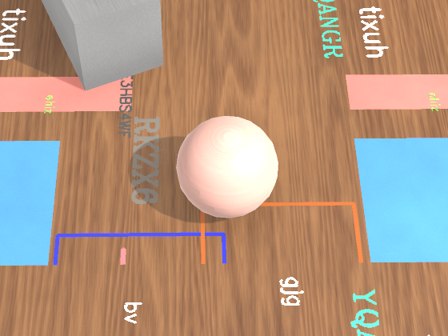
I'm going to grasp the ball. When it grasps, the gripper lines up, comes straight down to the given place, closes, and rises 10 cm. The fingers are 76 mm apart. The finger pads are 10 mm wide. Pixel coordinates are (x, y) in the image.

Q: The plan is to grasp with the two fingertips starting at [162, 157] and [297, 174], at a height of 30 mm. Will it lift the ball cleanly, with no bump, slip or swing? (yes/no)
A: yes
